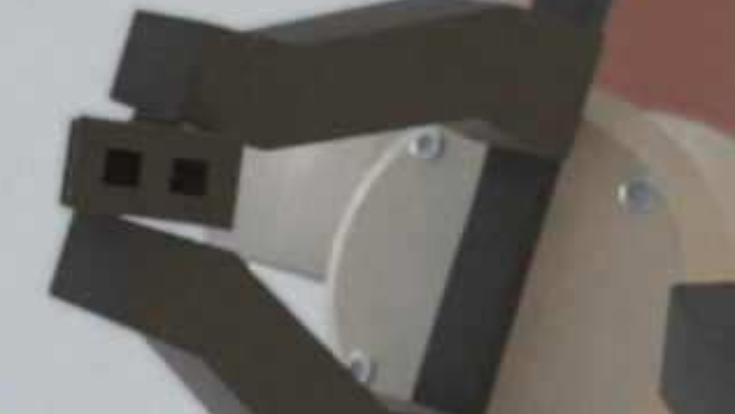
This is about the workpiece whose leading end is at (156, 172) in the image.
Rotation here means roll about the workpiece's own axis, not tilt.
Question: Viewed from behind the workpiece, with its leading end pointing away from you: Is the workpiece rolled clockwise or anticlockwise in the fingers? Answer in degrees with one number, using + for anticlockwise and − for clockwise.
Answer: -9.3

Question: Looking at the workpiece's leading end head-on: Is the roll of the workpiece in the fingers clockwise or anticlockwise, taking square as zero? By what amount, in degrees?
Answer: anticlockwise, 9.3°

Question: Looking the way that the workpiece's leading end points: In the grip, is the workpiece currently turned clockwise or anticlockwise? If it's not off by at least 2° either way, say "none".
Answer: clockwise

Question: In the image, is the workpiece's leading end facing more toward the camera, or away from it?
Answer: toward

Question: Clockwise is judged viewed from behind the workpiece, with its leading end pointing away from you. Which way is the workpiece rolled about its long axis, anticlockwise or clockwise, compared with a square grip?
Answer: clockwise
